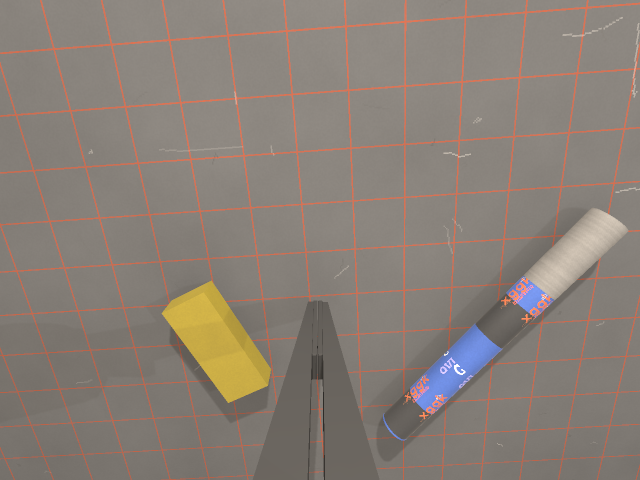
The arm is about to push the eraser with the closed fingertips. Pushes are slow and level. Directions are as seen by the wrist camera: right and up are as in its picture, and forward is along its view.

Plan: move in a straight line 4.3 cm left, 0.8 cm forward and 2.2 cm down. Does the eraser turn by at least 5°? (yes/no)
yes
